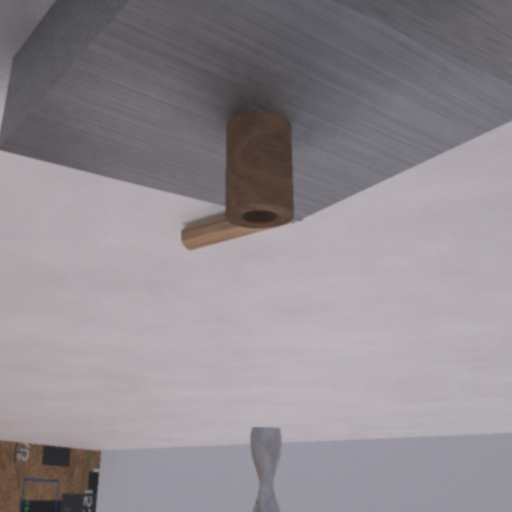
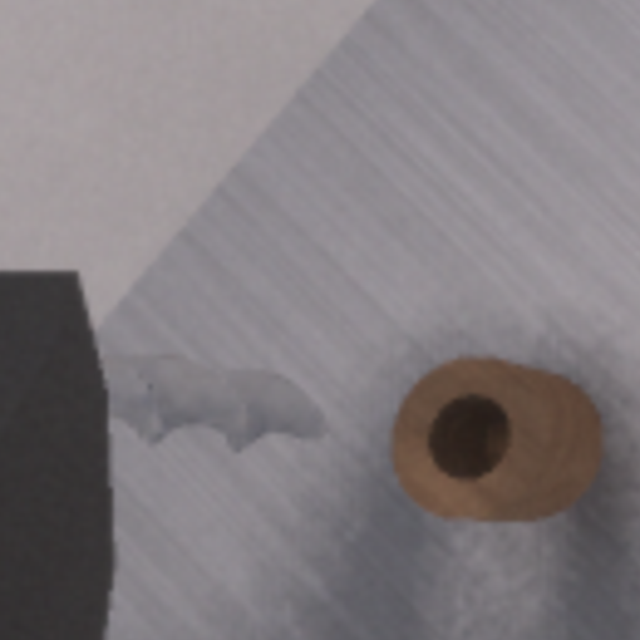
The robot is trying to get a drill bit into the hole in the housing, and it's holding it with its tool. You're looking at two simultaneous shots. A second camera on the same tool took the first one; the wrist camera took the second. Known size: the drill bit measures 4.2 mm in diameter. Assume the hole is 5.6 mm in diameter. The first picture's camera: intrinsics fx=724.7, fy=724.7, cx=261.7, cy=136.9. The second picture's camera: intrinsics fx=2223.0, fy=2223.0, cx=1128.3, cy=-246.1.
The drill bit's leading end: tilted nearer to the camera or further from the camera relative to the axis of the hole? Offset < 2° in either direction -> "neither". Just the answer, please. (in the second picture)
neither
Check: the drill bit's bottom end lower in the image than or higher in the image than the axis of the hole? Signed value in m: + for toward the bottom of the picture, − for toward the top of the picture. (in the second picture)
0.0002
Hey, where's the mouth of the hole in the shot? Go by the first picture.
[259, 216]
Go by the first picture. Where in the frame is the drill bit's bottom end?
[265, 427]
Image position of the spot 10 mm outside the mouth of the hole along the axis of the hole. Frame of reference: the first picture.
[260, 280]
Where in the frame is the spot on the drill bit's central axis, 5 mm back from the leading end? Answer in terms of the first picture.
[266, 468]
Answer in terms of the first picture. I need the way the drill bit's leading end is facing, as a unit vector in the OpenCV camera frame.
[-0.01, -0.89, 0.46]
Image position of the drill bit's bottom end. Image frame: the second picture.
[293, 416]
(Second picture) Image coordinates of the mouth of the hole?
[469, 437]
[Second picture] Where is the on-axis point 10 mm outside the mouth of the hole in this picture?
[422, 430]
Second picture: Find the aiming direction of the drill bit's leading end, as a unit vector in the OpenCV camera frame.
[0.01, 0.33, 0.95]
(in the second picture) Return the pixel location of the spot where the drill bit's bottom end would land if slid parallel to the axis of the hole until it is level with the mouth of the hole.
[460, 439]
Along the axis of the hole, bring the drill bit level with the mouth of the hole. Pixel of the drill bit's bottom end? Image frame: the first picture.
[263, 216]
